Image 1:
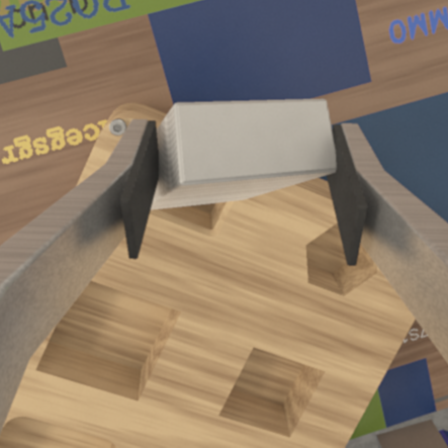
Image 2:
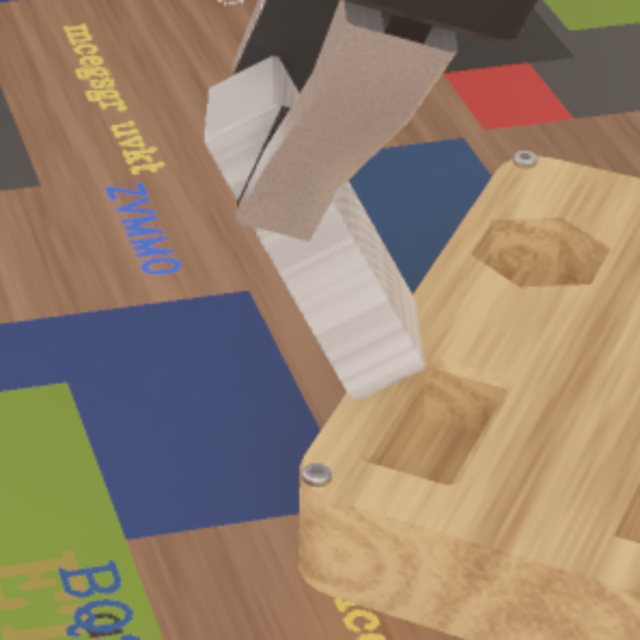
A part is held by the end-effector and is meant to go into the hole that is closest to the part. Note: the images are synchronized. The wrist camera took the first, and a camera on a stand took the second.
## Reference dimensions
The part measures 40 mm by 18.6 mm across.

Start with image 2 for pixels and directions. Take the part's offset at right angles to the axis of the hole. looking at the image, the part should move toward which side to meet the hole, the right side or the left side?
the right side
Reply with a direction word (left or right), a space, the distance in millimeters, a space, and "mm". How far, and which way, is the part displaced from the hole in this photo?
left 12.9 mm
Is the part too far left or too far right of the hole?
left
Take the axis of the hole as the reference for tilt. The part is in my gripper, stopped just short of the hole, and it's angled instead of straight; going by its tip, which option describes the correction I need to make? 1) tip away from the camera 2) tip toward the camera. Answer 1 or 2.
1
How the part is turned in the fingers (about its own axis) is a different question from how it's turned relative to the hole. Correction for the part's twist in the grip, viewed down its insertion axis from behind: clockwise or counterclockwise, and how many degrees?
Clockwise 9°
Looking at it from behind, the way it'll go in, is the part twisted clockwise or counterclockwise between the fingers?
counterclockwise
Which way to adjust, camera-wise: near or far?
Near.
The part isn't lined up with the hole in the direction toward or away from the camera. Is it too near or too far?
Too far
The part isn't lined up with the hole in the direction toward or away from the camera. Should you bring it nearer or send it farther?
Nearer
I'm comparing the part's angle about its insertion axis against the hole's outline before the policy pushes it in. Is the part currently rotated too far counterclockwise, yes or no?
Yes.
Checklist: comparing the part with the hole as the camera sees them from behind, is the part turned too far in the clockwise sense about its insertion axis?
No
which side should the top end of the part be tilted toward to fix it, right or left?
right
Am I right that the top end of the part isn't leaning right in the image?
Yes
